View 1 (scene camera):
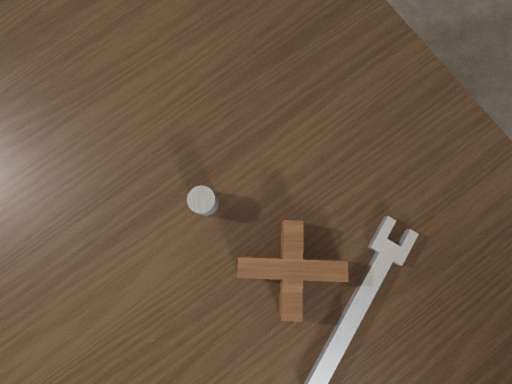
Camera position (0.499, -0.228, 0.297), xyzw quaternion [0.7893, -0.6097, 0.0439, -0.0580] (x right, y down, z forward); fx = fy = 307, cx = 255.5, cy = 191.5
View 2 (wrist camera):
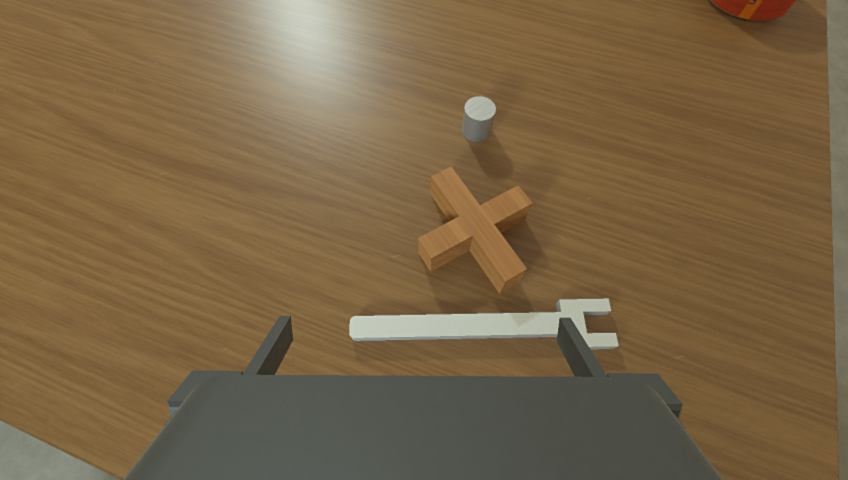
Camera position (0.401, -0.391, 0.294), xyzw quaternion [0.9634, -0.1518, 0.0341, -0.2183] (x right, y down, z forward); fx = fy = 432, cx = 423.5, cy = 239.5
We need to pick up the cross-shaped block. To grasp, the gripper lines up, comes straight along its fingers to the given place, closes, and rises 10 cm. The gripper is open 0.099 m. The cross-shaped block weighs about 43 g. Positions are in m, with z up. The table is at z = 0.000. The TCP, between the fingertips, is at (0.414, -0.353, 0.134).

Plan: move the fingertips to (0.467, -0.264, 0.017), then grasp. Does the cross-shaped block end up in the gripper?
Yes

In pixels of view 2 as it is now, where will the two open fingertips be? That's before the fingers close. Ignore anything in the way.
(387, 228) and (525, 229)

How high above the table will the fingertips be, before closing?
0.017 m

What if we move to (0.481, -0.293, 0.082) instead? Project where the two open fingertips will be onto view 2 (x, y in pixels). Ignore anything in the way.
(418, 212) and (595, 212)

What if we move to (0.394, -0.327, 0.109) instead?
(253, 299) and (476, 300)

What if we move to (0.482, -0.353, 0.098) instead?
(457, 301) and (669, 302)

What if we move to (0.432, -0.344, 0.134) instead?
(336, 290) and (591, 292)
